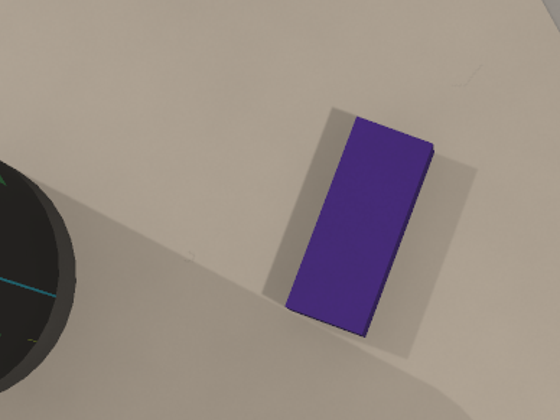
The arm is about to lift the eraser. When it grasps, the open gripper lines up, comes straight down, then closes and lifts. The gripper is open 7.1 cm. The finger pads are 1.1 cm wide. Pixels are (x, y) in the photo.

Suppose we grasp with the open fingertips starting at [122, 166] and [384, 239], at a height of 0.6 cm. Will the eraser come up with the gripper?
No
